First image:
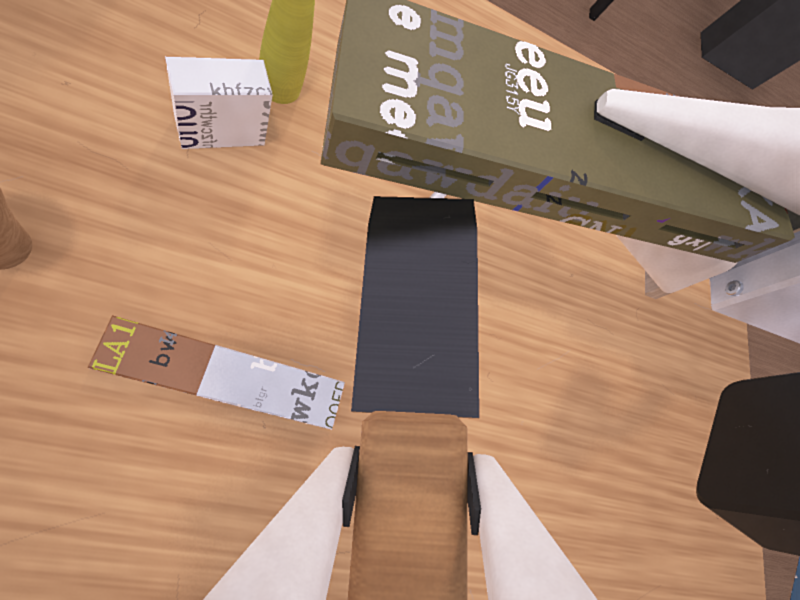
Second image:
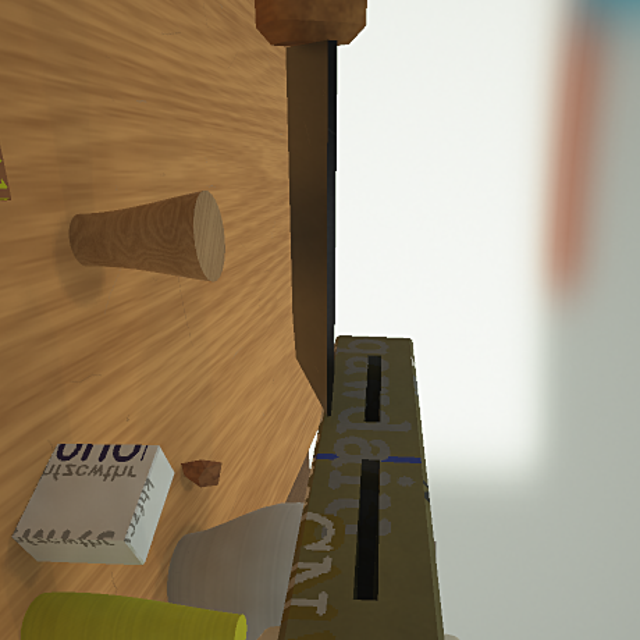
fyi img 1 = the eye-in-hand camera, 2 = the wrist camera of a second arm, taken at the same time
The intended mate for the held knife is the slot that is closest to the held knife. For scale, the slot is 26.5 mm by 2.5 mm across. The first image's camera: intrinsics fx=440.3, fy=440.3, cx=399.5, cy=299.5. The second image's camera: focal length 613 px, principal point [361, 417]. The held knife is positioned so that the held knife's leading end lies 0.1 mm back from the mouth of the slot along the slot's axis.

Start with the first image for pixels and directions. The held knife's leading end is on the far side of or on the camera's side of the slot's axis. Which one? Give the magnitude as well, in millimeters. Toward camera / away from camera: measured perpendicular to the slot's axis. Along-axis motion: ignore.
far side, 10.4 mm
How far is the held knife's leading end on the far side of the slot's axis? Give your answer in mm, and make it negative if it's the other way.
10.4
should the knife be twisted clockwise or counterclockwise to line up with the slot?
clockwise
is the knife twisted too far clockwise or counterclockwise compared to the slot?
counterclockwise
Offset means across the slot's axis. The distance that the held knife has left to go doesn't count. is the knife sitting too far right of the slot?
no
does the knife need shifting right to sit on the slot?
yes
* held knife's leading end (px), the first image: [423, 198]
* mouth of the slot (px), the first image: [436, 170]
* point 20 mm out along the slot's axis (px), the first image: [434, 253]
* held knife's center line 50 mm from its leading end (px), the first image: [414, 414]
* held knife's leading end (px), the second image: [311, 384]
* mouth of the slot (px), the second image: [373, 385]
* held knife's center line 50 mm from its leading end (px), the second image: [308, 45]
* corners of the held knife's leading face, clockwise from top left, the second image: [296, 358], [299, 358], [330, 414], [326, 415]
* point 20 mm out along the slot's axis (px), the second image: [378, 271]
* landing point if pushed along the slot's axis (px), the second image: [311, 385]
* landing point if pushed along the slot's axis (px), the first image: [423, 197]
